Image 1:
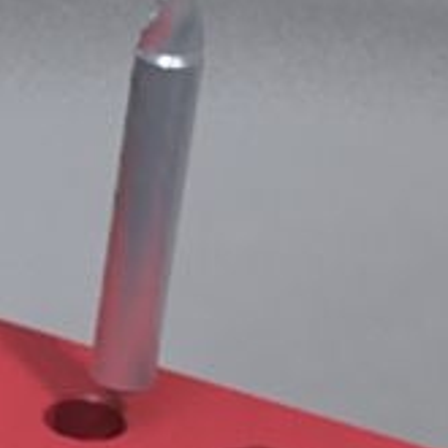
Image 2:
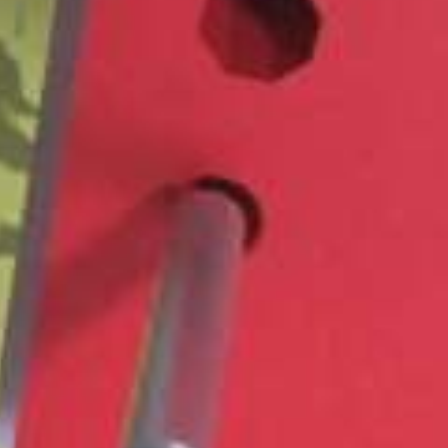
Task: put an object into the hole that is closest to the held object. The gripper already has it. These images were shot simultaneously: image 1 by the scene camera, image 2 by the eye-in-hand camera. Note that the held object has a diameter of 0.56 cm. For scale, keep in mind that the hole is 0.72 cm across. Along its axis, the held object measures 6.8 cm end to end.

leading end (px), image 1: (121, 381)
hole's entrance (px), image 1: (85, 417)
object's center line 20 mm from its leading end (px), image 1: (152, 167)
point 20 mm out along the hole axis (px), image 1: (110, 210)
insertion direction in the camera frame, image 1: [-0.08, 0.90, 0.42]
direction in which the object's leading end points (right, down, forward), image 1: [-0.11, 0.91, 0.39]
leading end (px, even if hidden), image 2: (207, 220)
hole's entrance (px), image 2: (213, 221)
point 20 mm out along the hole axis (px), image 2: (196, 378)
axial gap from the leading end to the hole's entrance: 4.1 mm
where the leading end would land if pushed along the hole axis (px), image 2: (211, 190)
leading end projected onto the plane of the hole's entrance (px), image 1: (115, 422)
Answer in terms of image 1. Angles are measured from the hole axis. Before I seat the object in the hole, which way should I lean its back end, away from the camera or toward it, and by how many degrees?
Toward the camera, by 2 degrees.
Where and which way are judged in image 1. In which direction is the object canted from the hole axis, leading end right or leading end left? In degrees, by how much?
1° left
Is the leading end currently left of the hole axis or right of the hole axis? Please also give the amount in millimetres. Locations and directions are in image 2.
0.4 mm left
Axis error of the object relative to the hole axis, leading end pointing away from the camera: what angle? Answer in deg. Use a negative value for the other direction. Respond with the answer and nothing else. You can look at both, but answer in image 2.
1
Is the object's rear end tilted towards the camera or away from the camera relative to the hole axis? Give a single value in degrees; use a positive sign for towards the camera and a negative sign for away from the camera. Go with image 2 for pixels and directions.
1
